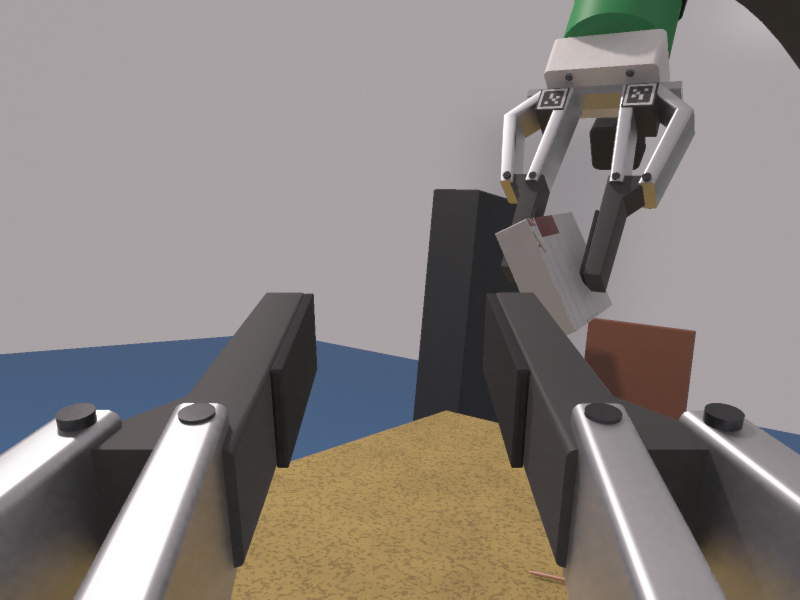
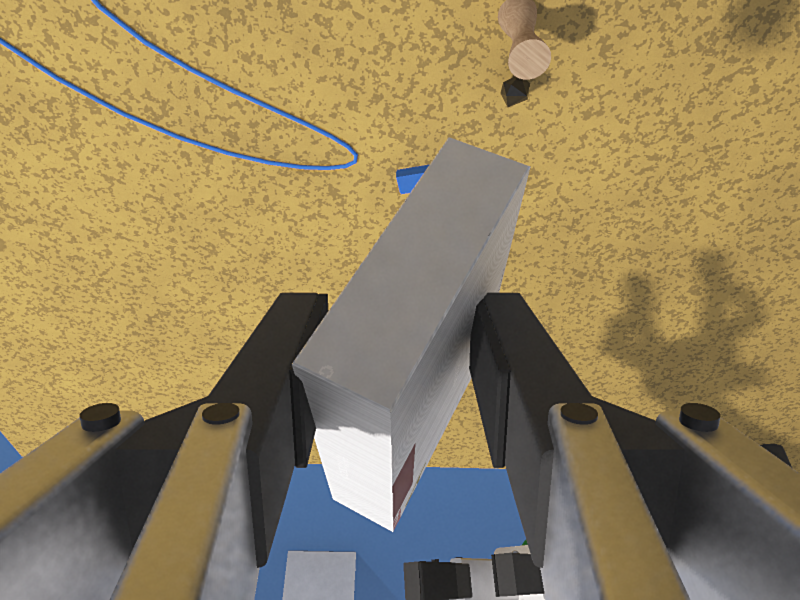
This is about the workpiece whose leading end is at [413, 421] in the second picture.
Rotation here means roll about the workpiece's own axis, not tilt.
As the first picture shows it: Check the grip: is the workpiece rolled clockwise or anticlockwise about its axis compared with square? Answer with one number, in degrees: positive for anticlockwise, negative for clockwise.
28

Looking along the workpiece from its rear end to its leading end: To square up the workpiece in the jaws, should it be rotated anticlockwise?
Yes
